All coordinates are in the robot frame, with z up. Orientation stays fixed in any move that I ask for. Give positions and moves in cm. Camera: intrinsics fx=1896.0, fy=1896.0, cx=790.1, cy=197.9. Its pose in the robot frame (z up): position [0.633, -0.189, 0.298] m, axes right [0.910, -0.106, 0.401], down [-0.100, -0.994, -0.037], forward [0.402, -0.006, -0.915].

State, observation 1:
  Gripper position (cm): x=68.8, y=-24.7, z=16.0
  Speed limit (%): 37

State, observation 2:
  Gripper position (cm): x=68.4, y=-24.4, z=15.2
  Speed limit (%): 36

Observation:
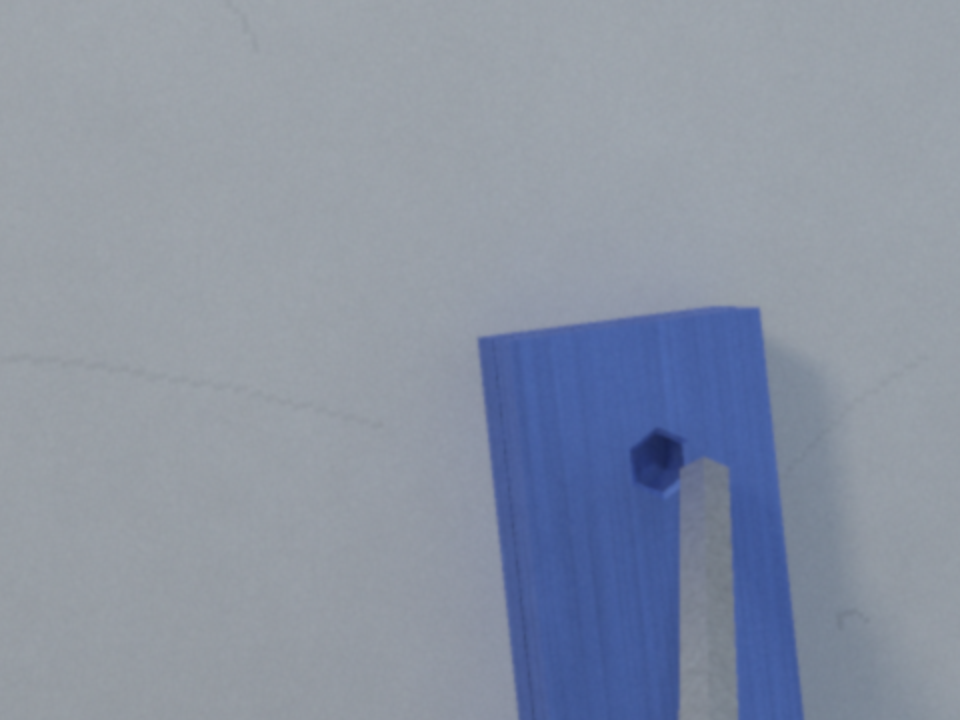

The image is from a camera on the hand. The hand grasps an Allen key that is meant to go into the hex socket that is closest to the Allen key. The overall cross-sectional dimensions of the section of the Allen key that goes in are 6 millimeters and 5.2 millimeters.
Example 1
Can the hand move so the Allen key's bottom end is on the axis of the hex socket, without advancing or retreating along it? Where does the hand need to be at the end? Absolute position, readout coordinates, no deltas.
x=68.1, y=-24.2, z=15.2
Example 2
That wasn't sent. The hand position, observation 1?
x=68.8, y=-24.7, z=16.0
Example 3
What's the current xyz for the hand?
x=68.4, y=-24.4, z=15.2
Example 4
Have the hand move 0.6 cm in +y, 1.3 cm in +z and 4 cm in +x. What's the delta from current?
x=4.0, y=0.6, z=1.3
